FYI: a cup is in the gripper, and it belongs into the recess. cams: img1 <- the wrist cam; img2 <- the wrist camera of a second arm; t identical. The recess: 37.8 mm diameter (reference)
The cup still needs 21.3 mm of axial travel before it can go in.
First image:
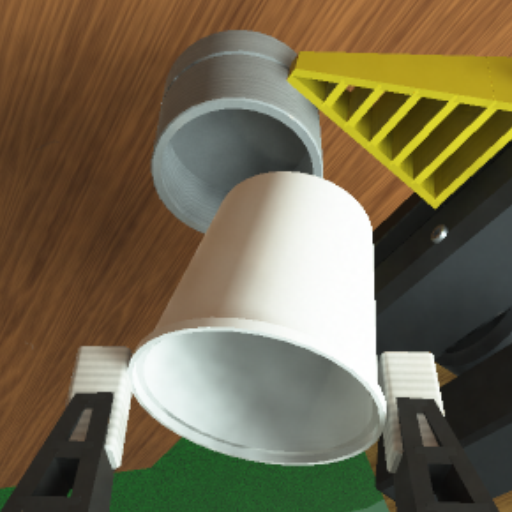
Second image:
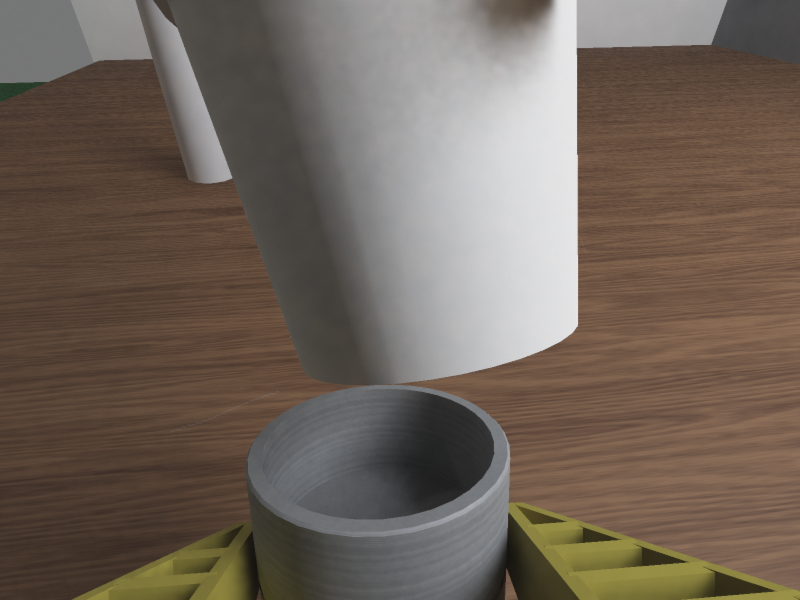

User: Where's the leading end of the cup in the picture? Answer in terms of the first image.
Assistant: (294, 233)

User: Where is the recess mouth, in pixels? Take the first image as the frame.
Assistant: (237, 177)

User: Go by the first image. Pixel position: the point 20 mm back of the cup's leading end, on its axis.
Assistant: (278, 300)

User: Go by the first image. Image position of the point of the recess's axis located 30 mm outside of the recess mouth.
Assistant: (233, 262)

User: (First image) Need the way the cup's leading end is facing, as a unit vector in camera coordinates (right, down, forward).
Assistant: [0.19, -0.81, 0.55]

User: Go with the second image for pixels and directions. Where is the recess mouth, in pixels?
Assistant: (378, 438)

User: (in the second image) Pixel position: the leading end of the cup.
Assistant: (435, 335)

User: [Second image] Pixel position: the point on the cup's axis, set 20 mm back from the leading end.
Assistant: (408, 184)

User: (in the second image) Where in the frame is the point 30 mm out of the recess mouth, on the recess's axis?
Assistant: (371, 260)

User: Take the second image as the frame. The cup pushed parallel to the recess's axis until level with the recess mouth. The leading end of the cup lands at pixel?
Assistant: (437, 476)

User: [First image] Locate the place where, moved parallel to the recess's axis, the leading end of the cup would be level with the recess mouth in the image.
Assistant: (292, 174)

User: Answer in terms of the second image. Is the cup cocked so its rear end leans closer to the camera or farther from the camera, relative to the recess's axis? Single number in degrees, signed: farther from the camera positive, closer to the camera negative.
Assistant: 6.4

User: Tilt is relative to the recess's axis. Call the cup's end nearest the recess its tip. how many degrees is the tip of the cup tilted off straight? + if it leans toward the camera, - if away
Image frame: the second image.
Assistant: +6.4°

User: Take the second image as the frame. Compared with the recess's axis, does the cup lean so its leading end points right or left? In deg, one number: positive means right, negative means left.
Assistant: 9.2

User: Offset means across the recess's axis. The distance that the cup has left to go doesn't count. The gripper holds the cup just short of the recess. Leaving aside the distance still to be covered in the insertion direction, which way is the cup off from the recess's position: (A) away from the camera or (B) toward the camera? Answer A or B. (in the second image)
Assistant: B

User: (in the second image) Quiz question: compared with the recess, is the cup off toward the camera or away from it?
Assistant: Toward it

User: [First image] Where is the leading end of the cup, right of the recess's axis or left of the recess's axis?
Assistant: right

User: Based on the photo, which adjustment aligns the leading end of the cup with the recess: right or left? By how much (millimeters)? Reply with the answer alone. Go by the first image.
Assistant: 13.7 mm left

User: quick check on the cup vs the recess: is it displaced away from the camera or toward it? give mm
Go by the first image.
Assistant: toward the camera, 0.9 mm
